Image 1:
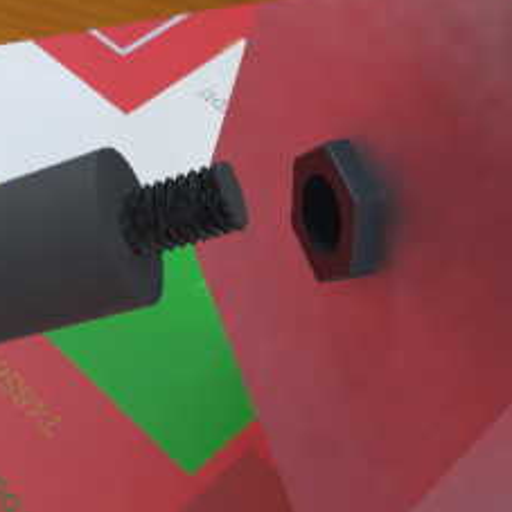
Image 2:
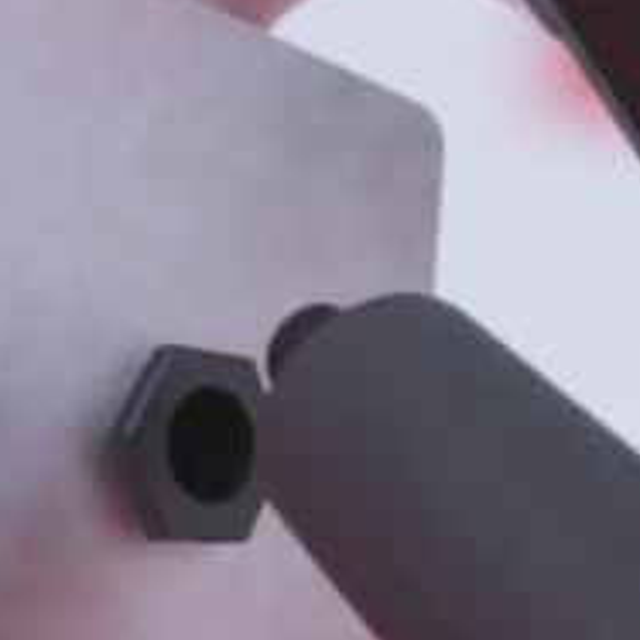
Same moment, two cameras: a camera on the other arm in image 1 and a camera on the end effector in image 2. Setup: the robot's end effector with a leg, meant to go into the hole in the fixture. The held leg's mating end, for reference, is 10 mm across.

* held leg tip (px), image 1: [235, 194]
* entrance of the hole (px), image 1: [320, 214]
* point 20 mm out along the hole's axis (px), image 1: [182, 234]
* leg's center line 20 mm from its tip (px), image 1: [96, 235]
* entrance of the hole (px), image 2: [212, 445]
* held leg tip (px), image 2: [311, 351]
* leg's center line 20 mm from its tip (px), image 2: [409, 452]
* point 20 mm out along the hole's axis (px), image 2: [352, 429]
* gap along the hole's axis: 14 mm
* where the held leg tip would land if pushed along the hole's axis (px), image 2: [216, 368]
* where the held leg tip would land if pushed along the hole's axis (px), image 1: [337, 180]
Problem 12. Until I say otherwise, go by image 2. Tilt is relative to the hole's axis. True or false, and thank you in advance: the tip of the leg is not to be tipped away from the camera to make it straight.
True
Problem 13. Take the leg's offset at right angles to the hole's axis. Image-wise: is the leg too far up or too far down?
Too far up
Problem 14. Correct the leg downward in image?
Yes
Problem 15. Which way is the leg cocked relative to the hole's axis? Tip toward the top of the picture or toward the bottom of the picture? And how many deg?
28° up
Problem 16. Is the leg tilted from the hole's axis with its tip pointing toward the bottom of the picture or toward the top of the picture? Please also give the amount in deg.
28° up
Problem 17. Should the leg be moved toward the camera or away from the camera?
toward the camera
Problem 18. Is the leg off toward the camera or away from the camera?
away from the camera
